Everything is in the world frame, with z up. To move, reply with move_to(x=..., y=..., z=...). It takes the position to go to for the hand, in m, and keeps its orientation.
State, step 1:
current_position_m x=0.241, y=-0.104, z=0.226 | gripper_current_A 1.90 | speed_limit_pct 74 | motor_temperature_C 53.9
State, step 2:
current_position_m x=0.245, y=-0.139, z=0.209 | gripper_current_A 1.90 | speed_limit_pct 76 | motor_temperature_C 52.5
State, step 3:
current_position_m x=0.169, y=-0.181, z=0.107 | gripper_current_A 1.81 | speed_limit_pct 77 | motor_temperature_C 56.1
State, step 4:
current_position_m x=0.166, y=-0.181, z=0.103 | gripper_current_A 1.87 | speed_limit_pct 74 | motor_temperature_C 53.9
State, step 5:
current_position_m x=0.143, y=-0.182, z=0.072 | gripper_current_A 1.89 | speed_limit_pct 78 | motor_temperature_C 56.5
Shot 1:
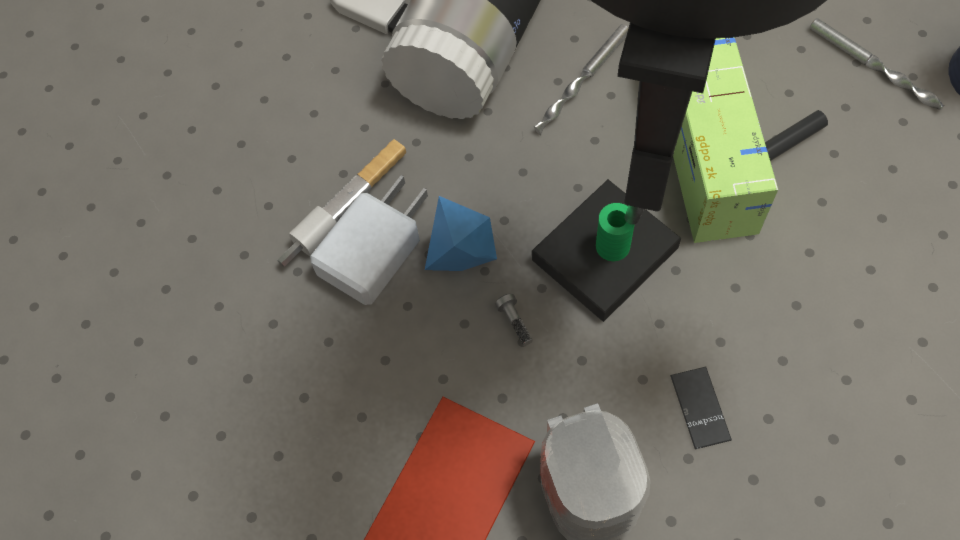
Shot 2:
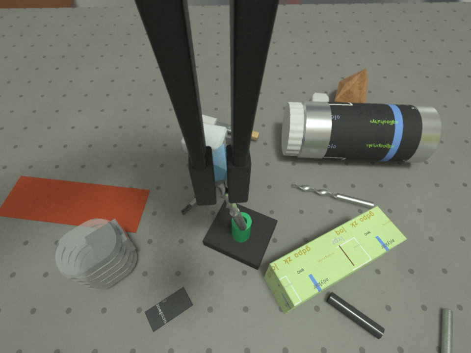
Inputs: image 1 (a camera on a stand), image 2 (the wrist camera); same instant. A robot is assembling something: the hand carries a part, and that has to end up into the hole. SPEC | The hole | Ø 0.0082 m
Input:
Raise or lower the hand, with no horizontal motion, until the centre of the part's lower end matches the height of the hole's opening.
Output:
move_to(x=0.143, y=-0.182, z=0.069)
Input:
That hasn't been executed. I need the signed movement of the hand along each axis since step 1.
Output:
x=-0.098, y=-0.078, z=-0.154
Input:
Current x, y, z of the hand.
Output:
x=0.143, y=-0.182, z=0.072
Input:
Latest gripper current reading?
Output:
1.89 A
